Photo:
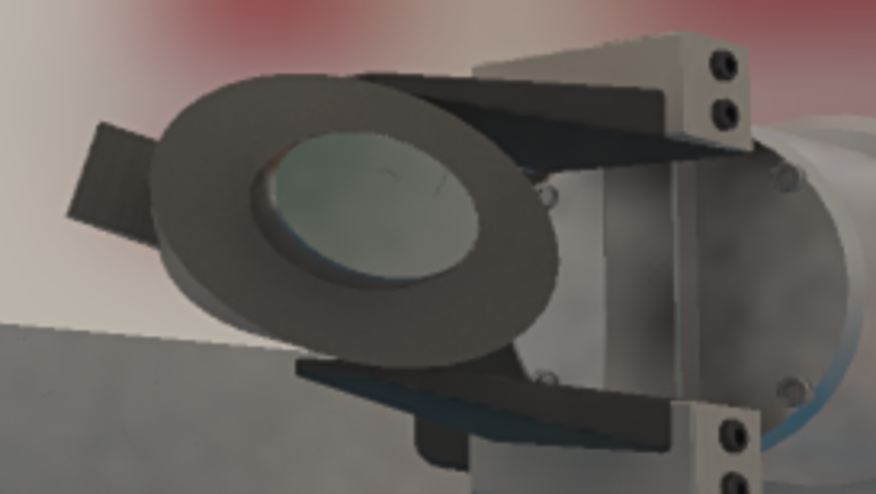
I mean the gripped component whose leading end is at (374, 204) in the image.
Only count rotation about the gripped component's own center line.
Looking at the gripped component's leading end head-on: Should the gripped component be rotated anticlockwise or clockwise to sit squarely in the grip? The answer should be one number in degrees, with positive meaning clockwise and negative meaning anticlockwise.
-16
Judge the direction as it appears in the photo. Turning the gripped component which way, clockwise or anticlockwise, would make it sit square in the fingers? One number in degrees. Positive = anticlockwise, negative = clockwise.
16
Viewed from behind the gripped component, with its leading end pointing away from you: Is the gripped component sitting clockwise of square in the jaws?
No
